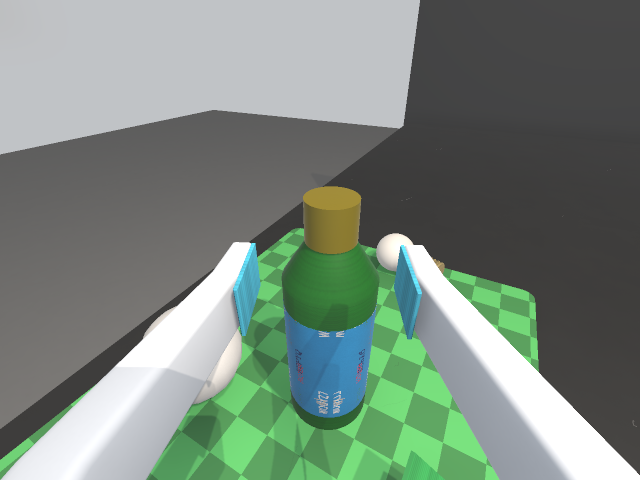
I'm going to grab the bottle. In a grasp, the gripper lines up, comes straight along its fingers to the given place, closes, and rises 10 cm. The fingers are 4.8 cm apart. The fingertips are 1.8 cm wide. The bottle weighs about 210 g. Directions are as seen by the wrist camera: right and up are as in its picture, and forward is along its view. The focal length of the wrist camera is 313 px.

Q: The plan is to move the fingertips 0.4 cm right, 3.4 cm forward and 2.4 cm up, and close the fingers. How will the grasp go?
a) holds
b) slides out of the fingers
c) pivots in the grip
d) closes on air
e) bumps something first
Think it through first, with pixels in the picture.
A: Open fingertips: (281, 205) and (386, 207)
Their height above the table: 15.6 cm
Way in: clear.
The fingers overlap it by 0.4 cm from their tips.
They meet a corner or a slope.
That's too steep for friction to hold.
Answer: b

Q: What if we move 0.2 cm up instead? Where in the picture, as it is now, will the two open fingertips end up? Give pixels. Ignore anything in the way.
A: (258, 258) and (396, 260)

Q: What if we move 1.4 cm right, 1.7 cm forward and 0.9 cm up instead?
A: (301, 240) and (421, 241)

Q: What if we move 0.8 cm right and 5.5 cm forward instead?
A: (293, 256) and (385, 257)

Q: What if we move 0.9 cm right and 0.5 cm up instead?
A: (282, 251) and (421, 253)

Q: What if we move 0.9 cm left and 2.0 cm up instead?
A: (232, 208) and (371, 210)

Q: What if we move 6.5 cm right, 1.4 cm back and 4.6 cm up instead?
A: (464, 116) and (627, 117)

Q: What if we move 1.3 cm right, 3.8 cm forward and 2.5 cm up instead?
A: (302, 205) and (405, 207)

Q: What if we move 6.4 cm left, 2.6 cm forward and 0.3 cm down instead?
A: (122, 266) and (233, 268)
